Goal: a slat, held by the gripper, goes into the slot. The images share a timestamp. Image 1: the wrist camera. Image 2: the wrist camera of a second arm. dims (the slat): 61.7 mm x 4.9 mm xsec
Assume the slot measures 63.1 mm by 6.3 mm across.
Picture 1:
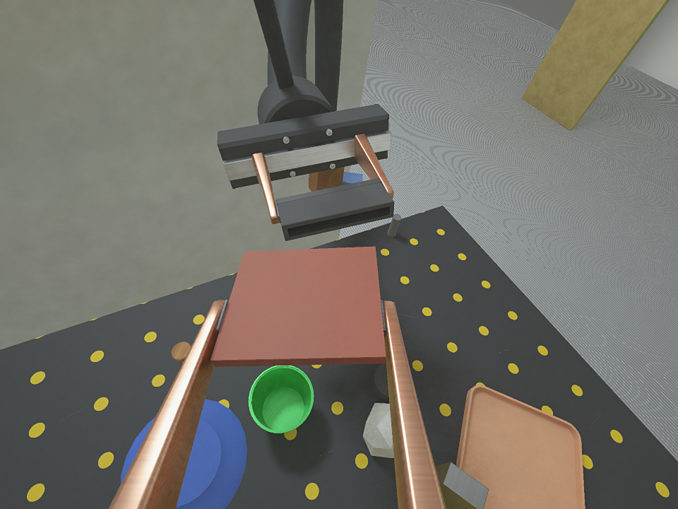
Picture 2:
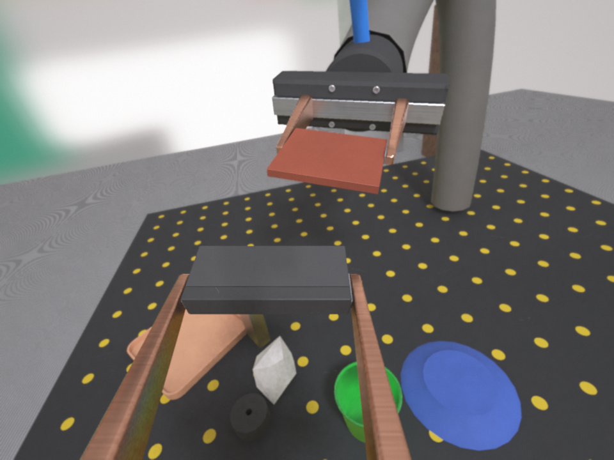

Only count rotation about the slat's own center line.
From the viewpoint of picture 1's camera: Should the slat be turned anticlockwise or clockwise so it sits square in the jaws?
clockwise
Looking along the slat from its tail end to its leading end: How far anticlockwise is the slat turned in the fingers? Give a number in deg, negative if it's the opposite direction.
3.2
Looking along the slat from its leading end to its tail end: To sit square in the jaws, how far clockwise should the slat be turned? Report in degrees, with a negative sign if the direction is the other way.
-3.2
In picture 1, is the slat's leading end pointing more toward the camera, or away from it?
away
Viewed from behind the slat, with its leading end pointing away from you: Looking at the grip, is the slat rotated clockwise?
no
